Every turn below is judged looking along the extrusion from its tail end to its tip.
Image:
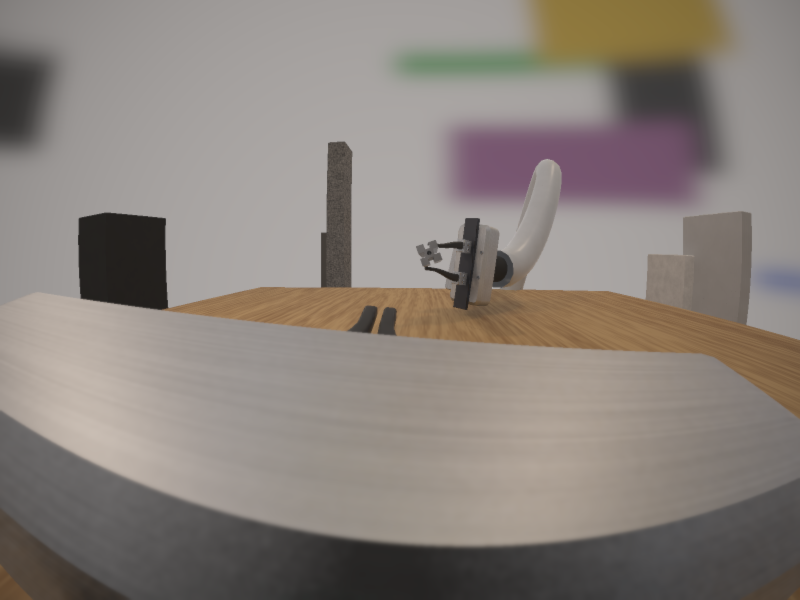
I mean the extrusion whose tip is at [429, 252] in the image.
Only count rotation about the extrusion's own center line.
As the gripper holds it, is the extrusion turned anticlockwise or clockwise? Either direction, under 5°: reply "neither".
Clockwise
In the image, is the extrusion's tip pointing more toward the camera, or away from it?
Toward
